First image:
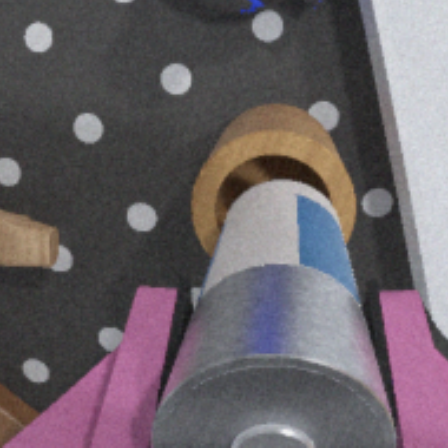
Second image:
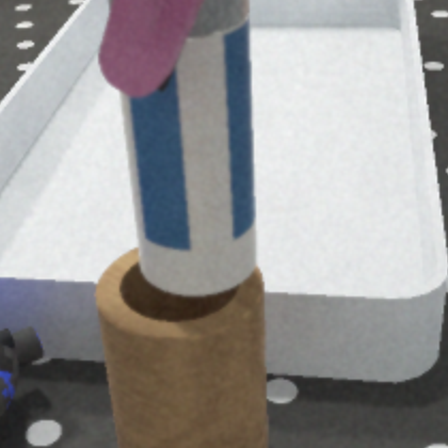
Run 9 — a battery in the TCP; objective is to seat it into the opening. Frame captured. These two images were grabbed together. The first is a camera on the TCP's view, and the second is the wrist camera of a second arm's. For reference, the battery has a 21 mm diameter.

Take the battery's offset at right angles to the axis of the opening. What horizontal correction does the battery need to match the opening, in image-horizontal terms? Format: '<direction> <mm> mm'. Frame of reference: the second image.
left 4 mm
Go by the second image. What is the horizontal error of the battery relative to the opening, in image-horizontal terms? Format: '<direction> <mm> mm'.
right 4 mm
